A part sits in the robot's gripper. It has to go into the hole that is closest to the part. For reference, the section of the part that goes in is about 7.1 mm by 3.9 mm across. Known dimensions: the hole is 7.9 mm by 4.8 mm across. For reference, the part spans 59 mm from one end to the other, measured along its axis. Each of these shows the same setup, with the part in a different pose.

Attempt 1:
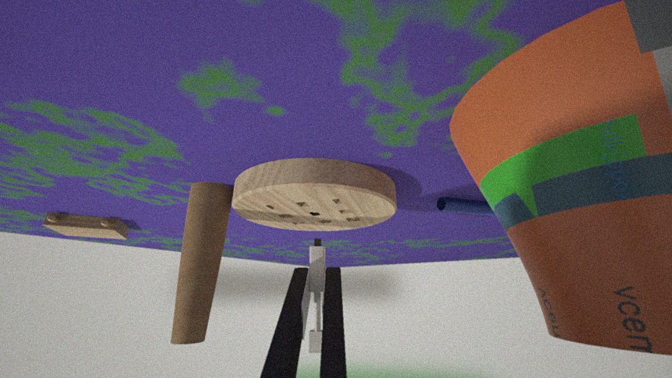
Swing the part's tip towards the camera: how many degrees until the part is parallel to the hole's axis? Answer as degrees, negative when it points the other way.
0.3
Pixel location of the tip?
(317, 239)
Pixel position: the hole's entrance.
(315, 213)

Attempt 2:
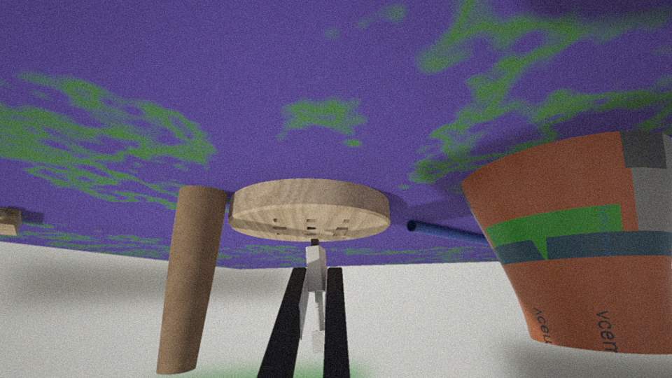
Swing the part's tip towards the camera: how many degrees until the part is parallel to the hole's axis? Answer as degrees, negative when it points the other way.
4.4
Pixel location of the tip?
(315, 239)
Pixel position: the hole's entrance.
(311, 228)

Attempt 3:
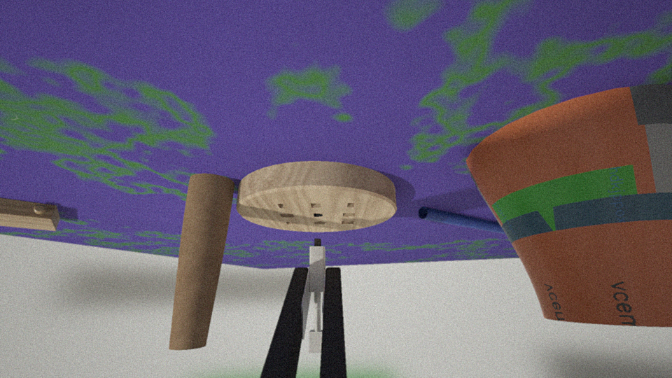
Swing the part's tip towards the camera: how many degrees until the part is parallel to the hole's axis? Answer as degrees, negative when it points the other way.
0.0
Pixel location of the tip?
(317, 239)
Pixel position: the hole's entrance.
(318, 215)

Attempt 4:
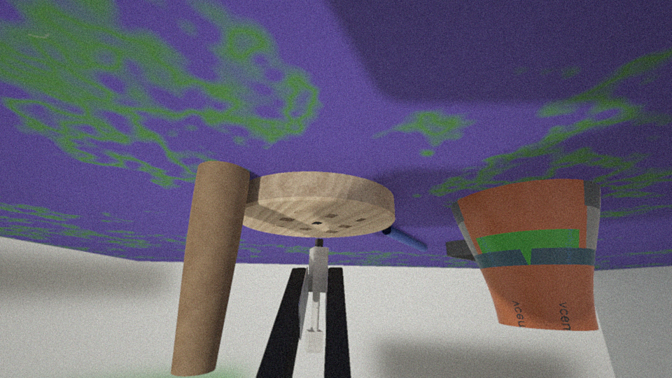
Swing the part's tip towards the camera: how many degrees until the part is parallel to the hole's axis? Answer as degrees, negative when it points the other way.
-0.8
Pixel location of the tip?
(319, 239)
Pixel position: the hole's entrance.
(317, 223)

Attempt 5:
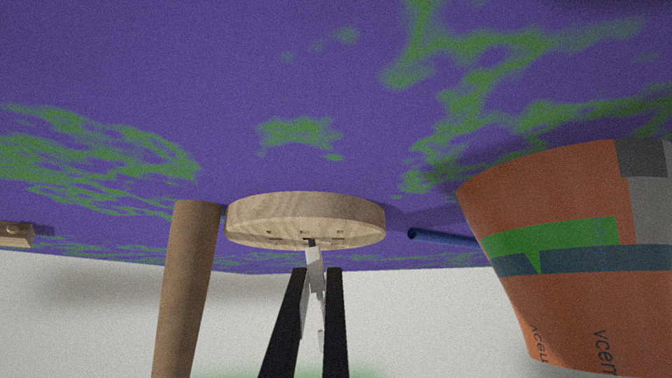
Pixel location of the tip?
(311, 239)
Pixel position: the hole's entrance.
(307, 238)

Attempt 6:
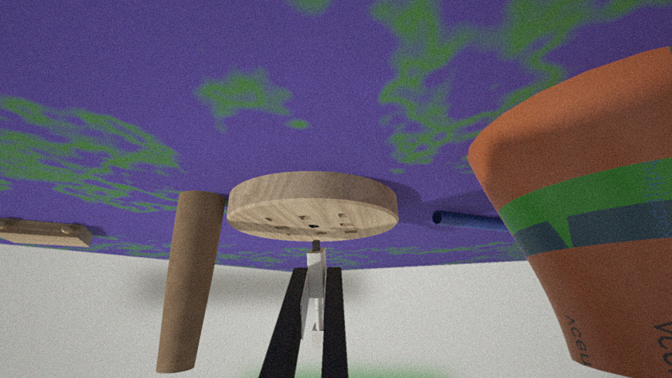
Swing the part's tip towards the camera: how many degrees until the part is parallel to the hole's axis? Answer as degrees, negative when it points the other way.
-20.3
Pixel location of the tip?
(316, 240)
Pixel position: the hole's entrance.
(314, 226)

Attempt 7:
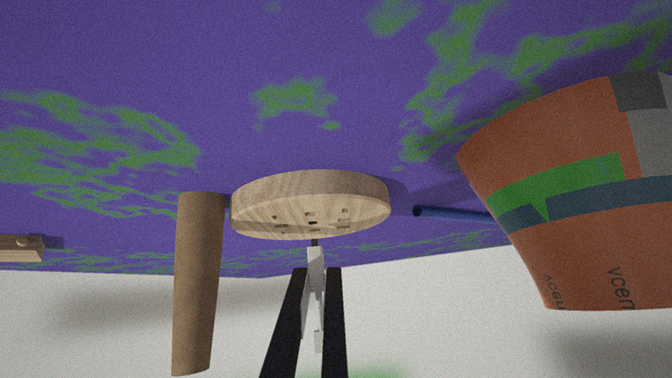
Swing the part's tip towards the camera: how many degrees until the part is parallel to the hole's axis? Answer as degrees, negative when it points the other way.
0.0
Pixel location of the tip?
(314, 239)
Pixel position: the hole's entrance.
(312, 222)

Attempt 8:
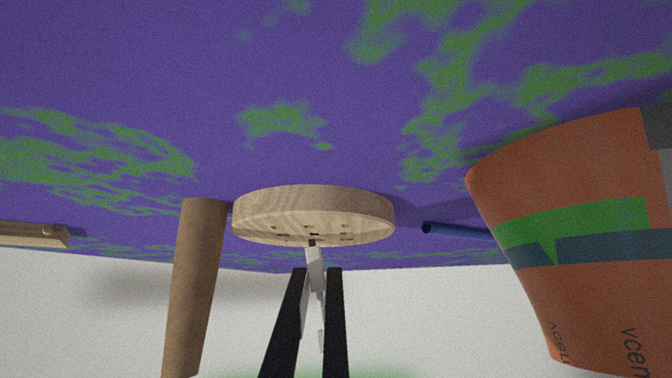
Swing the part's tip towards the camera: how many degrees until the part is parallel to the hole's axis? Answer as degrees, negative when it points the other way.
1.8
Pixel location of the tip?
(311, 240)
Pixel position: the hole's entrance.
(314, 234)
